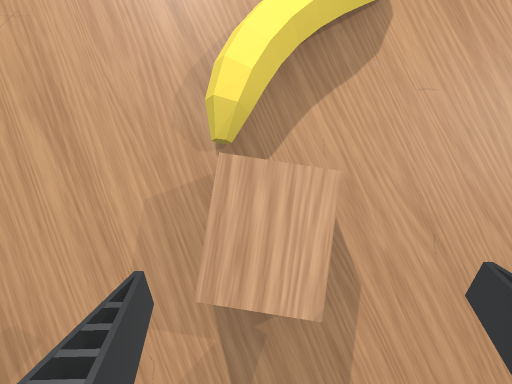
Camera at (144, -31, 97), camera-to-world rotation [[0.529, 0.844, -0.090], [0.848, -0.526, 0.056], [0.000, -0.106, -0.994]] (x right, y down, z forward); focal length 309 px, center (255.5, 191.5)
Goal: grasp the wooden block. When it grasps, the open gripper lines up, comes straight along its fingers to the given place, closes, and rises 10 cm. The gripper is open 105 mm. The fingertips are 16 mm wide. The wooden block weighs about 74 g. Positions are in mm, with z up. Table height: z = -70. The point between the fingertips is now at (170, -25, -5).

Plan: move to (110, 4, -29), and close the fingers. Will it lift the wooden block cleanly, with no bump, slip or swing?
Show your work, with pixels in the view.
Open fingertips: (157, 114) and (405, 108)
Their height above the table: 41 mm
Way in: clear.
Between the pads: nothing. They close 7 mm to the side of it.
Answer: No

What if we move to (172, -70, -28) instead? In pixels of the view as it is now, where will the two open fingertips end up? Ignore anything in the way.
(72, 343) and (342, 335)

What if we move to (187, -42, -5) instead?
(129, 366) and (462, 357)
